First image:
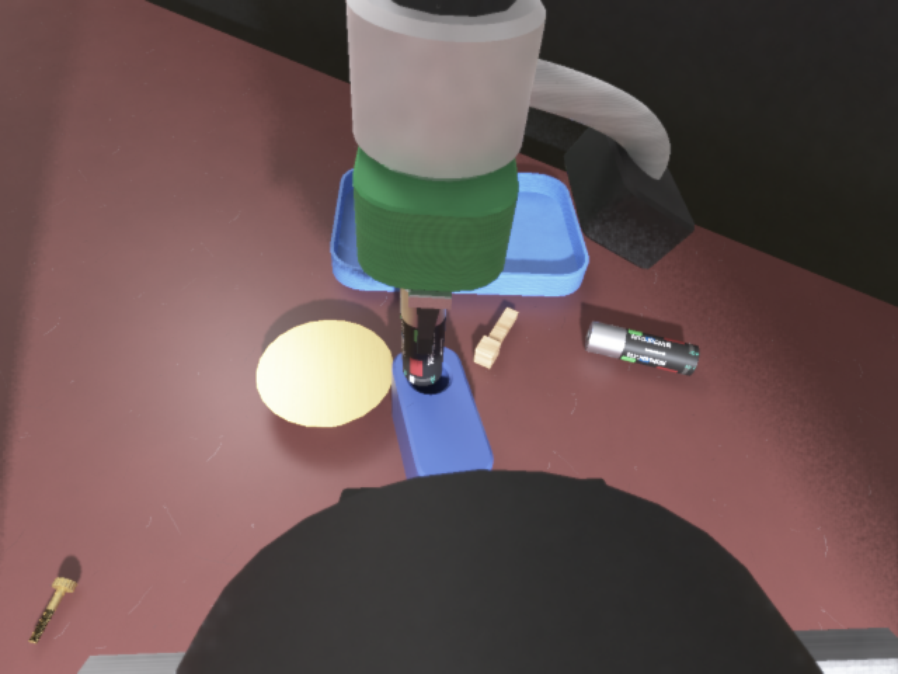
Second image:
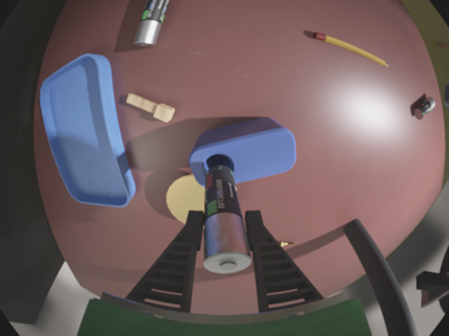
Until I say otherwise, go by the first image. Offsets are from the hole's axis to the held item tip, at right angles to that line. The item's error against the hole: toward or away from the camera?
Toward
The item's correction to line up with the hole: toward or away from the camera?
Away
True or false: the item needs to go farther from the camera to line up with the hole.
True
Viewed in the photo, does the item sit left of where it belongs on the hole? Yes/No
Yes
